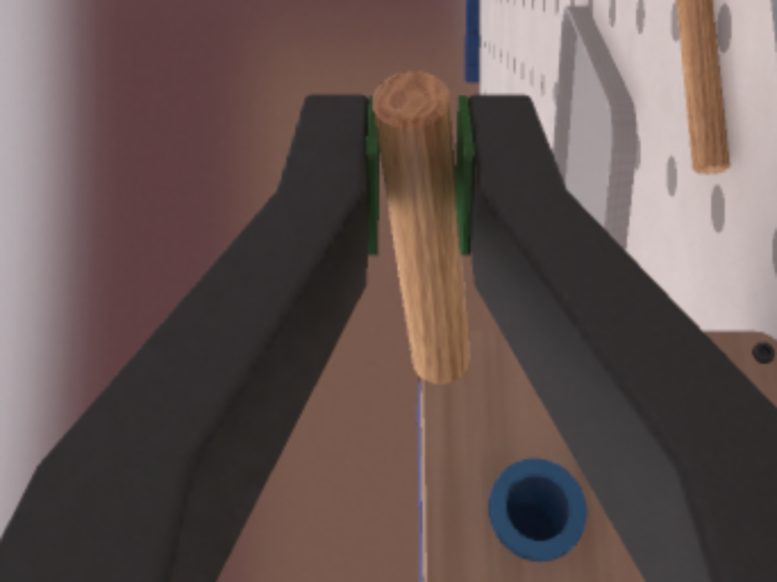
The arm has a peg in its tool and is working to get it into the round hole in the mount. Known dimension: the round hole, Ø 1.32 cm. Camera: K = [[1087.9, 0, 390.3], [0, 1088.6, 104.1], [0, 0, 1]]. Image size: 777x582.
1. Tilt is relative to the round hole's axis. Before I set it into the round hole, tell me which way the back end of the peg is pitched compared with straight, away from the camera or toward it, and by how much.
Away from the camera by 7°

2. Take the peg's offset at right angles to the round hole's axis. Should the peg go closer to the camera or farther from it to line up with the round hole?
Closer

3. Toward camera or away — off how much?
10.2 mm away from the camera.
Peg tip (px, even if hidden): (441, 360)
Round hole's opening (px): (538, 507)
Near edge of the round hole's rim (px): (530, 538)
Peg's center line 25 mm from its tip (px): (432, 287)
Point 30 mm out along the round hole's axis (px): (556, 468)
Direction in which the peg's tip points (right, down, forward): [0.09, 0.67, 0.73]
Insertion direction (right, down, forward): [0.00, 0.55, 0.84]

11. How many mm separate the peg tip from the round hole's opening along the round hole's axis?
Can't tell exactly from nearly end-on: about 28 to 54 mm. A look from the side would settle it.
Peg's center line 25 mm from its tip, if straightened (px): (446, 308)
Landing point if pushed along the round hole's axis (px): (434, 424)
